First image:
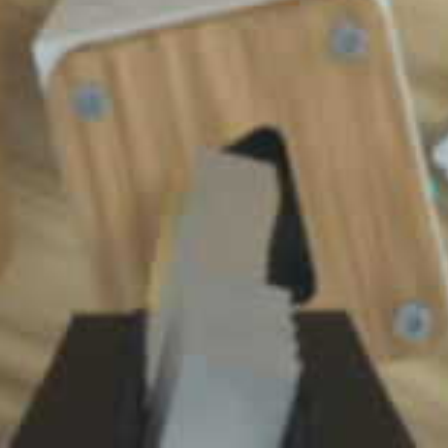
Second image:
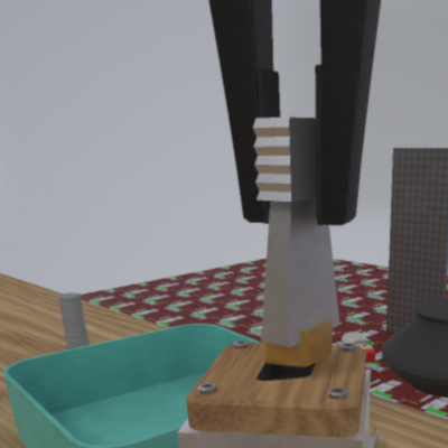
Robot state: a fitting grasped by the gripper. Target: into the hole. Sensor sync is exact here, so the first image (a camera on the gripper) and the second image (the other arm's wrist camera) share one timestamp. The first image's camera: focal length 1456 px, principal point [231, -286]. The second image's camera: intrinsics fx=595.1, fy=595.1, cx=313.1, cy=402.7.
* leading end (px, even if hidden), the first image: [210, 232]
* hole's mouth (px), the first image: [245, 224]
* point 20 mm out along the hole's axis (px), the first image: [250, 283]
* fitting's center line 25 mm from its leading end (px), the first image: [210, 312]
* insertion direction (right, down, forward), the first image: [-0.02, 0.02, 1.00]
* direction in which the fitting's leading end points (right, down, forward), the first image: [-0.02, 0.02, 1.00]
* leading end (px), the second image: [302, 356]
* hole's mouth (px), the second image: [288, 366]
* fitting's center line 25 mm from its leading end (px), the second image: [300, 266]
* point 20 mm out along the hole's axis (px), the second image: [286, 297]
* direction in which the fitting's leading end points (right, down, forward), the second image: [0.01, 0.91, 0.41]
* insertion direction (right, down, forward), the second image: [0.01, 0.91, 0.41]
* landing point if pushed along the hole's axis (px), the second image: [302, 368]
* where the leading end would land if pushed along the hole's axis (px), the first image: [210, 223]
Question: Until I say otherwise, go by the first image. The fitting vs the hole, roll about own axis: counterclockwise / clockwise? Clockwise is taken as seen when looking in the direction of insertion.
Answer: clockwise
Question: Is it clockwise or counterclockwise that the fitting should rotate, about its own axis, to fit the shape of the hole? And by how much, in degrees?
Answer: 28° counterclockwise
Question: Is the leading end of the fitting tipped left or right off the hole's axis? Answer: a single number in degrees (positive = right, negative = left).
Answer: 0
